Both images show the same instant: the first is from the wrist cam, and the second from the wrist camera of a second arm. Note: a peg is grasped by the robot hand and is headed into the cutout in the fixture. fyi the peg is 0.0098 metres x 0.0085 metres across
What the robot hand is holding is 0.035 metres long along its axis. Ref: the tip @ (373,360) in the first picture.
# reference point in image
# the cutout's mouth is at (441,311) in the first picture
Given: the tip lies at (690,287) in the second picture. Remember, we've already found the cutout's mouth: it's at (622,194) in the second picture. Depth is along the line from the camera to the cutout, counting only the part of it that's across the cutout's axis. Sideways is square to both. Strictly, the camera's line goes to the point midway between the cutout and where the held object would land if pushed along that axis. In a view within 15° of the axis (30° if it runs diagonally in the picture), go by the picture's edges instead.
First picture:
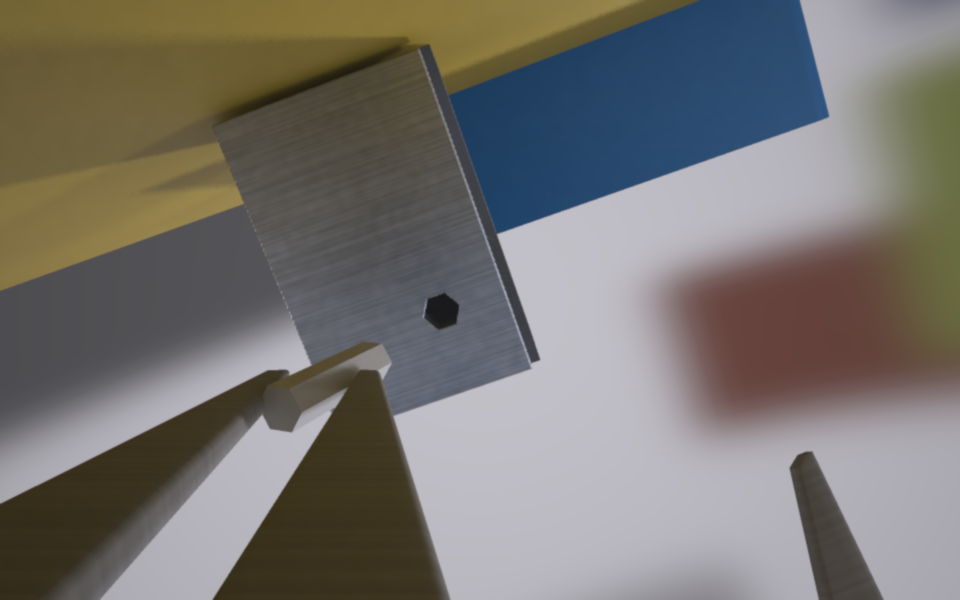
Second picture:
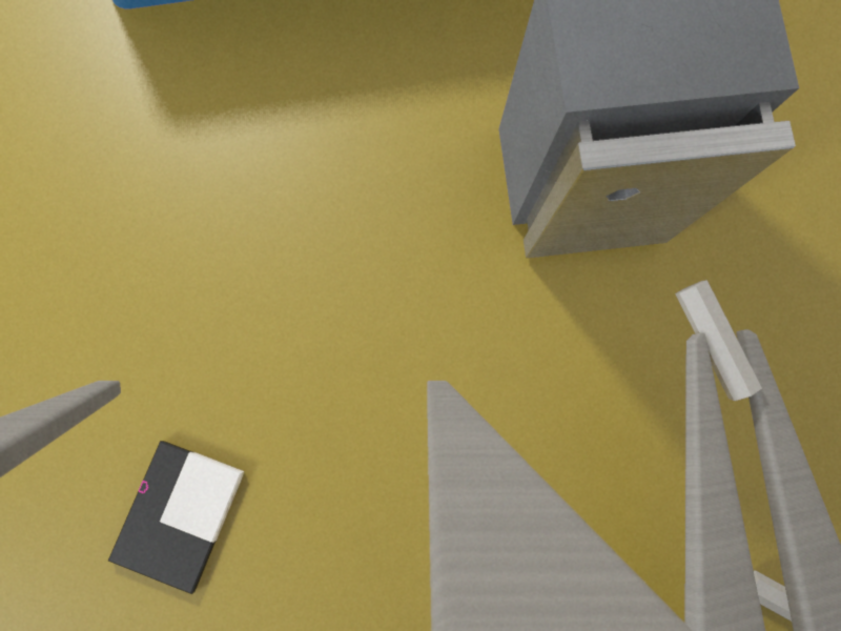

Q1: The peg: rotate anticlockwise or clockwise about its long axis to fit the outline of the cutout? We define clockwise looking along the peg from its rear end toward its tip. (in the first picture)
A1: Anticlockwise
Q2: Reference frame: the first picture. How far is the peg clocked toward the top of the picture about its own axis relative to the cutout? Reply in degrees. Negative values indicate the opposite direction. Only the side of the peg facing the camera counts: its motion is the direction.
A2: -20
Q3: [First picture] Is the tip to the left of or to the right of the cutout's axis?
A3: Left
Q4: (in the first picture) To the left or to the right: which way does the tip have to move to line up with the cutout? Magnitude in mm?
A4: Right, 14 mm
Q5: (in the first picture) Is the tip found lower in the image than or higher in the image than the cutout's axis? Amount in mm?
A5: Lower, 5 mm
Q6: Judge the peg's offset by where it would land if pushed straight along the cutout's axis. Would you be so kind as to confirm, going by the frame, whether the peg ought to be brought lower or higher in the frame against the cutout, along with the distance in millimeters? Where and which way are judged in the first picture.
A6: Higher, 5 mm
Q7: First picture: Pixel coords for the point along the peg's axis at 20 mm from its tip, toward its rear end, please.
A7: (324,385)
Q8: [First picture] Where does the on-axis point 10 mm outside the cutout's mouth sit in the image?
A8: (439,319)
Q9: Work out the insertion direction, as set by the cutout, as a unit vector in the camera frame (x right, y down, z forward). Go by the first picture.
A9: [0.00, -0.18, 0.98]
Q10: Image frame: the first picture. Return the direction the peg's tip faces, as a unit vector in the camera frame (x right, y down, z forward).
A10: [0.35, -0.18, 0.92]
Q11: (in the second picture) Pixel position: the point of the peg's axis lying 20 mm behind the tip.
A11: (721,348)
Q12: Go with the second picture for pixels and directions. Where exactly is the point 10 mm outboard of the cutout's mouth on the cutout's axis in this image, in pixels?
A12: (628,226)
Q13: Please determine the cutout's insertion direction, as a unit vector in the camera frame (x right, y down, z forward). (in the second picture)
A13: [-0.12, -0.98, 0.17]
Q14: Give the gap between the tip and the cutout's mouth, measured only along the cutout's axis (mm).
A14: 31 mm
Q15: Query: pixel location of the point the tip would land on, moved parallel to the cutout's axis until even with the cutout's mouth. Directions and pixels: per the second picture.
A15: (672,189)
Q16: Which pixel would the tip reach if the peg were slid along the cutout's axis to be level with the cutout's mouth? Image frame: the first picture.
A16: (390,330)
